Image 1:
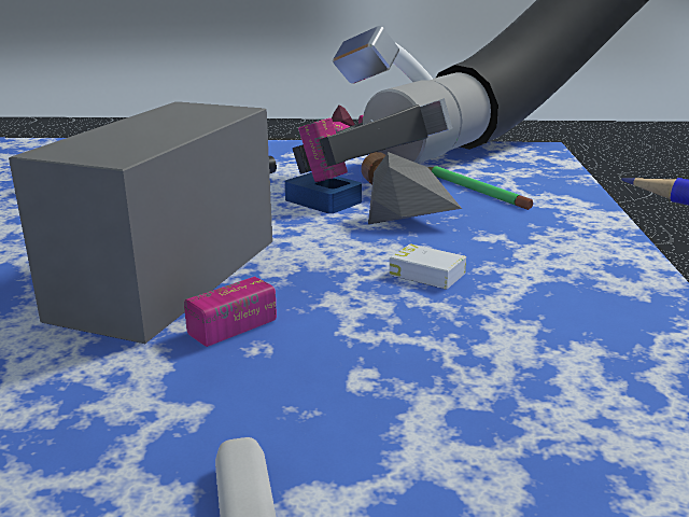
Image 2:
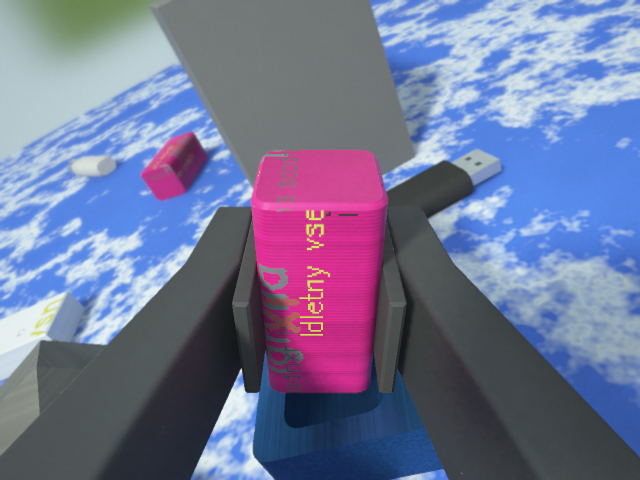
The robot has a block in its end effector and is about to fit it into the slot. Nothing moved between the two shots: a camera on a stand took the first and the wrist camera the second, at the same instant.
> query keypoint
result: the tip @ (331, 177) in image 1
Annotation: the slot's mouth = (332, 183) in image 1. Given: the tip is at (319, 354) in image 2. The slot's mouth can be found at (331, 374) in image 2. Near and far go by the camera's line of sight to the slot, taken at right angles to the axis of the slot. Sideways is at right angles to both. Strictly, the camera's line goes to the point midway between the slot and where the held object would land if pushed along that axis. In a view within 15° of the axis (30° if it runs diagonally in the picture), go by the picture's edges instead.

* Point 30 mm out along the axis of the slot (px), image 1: (332, 141)
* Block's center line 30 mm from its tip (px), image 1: (318, 136)
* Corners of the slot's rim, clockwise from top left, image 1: (312, 183), (331, 177), (352, 183), (333, 189)
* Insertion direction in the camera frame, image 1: [0.00, 0.92, 0.40]
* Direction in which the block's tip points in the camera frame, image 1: [0.29, 0.94, 0.16]
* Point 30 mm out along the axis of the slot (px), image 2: (267, 268)
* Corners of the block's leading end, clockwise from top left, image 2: (278, 322), (360, 322), (367, 391), (271, 391)
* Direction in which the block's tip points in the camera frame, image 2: [0.00, 0.83, 0.56]
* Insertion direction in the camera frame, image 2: [0.37, 0.76, 0.54]
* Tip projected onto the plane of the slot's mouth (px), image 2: (328, 368)
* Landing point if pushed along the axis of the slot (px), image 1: (331, 184)

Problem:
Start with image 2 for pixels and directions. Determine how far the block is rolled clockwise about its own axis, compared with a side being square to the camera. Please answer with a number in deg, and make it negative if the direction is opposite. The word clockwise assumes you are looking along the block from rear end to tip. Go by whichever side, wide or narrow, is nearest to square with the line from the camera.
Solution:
0

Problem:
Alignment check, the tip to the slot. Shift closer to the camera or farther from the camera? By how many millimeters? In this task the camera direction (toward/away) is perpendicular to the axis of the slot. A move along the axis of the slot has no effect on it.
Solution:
Closer, 2 mm

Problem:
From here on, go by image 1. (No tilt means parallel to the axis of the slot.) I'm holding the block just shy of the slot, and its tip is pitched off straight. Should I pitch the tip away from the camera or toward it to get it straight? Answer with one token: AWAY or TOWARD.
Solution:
AWAY

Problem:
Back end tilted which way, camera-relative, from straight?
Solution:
Away from the camera.
